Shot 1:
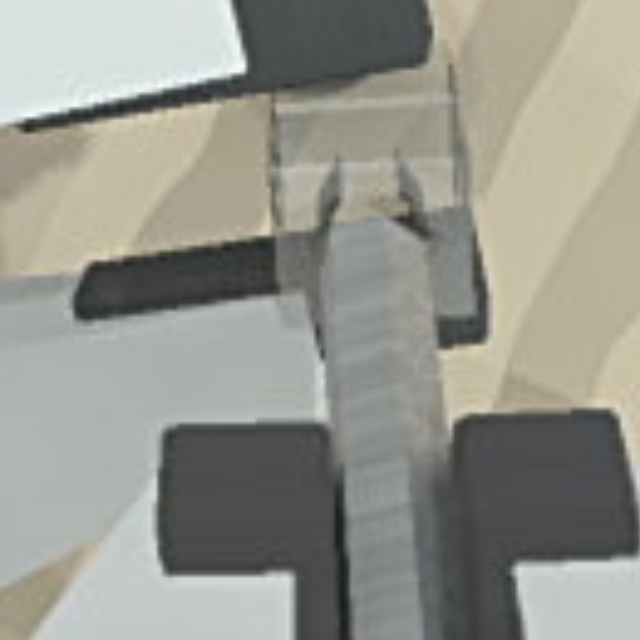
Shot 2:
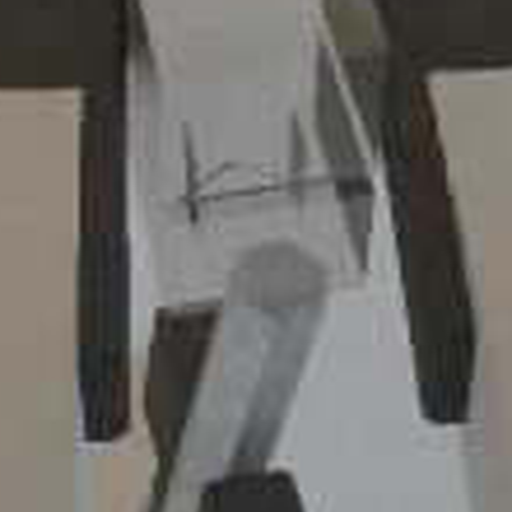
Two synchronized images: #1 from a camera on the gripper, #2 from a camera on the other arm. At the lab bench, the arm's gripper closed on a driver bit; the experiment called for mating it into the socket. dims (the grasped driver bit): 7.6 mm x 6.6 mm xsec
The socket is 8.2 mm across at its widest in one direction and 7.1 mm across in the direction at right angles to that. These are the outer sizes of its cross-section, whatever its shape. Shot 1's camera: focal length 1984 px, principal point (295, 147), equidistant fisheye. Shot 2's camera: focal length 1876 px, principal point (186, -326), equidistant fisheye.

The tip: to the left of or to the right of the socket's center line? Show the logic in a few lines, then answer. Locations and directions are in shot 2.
Tip at (282, 274), socket at (243, 219)
Gap along the axis ≈ 7.0 mm
Pushed straight in, it lands at (286, 215)
Its miss has a component of 42.6 px right
Scale that way ≈ 14.99 px/mm
Offset = 42.6 / 14.99 = 2.8 mm
Answer: right
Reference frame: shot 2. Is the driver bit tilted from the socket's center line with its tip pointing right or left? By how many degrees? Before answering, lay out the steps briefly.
Tip at (282, 274)
20 mm back along its center line: (233, 424)
If it were straight, that would be at (273, 420)
The difference has a component of 40.1 px left
At about 12.92 px/mm, that's 40.1 / 12.92 = 3.1 mm
Its rear end leans asin(3.1 / 20) = 9° that way, so its tip points right
Answer: 9 degrees right
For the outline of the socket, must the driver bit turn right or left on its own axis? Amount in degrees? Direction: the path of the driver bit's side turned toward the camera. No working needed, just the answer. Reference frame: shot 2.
17 degrees right
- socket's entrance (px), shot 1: (373, 245)
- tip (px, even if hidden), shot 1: (371, 254)
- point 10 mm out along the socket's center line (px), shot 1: (378, 311)
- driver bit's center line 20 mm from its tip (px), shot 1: (388, 447)
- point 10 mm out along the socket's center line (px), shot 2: (240, 303)
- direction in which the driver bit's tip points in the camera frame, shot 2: [0.15, -0.81, -0.57]
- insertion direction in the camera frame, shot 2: [-0.01, -0.81, -0.59]
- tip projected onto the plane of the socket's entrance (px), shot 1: (368, 210)
